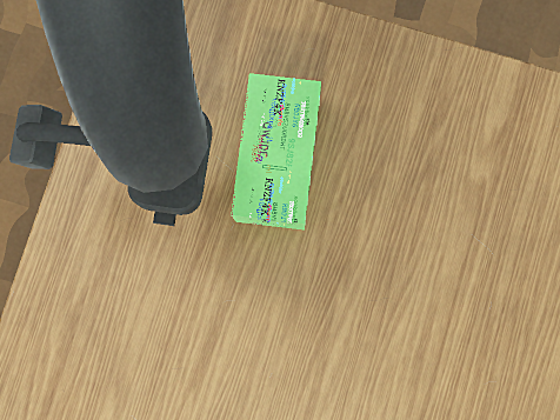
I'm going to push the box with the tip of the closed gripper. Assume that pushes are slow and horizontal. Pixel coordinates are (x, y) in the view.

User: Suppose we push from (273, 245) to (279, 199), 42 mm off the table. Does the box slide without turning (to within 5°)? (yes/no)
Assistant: yes
